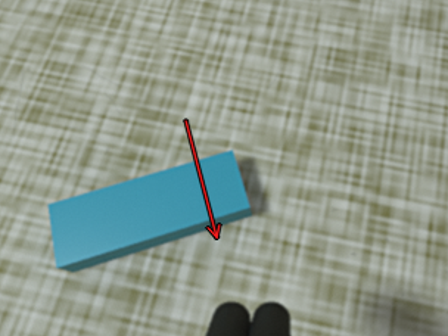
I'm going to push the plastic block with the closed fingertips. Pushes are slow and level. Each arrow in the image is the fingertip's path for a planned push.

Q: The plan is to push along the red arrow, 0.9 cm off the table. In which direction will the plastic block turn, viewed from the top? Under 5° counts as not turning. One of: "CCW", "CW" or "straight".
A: CW
